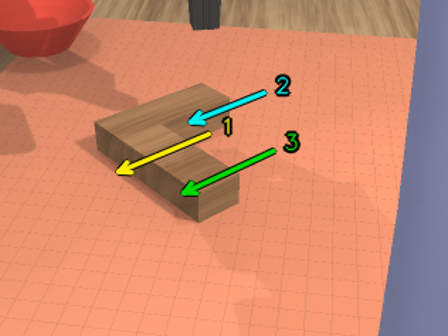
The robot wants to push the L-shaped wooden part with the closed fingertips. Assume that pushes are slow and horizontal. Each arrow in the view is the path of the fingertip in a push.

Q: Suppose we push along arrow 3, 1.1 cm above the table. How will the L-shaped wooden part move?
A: It slides, and turns clockwise by about 30° (seen from above).

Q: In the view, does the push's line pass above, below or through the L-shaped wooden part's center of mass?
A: Below it

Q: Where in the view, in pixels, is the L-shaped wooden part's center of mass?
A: (170, 143)

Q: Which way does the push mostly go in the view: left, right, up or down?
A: left

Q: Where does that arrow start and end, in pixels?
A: From (273, 151) to (184, 192)
